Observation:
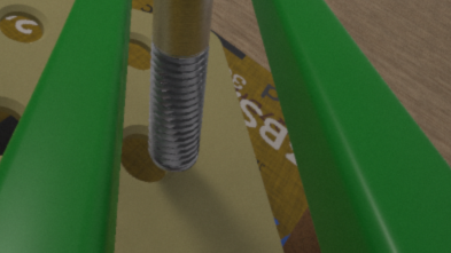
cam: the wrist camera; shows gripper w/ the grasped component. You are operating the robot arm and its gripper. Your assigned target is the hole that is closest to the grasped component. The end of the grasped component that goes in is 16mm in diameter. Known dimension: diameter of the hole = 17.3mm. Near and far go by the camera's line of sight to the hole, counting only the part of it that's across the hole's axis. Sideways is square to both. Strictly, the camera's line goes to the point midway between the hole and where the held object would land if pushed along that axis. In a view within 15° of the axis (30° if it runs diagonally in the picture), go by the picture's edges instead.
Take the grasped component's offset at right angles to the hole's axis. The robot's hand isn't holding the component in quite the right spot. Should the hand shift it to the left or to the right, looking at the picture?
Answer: It should shift it to the left.

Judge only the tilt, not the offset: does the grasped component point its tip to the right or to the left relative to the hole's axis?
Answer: right

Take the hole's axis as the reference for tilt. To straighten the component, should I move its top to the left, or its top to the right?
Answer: Top to the right

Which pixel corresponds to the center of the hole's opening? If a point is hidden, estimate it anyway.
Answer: (146, 152)

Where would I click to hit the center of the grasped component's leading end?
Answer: (173, 150)

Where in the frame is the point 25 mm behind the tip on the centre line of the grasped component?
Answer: (177, 90)

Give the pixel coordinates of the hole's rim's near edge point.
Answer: (134, 171)

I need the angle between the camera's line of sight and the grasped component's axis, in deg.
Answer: 39

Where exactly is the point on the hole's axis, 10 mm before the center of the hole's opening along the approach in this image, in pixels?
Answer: (157, 132)

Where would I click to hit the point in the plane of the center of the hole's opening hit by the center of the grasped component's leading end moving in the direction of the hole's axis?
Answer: (163, 167)
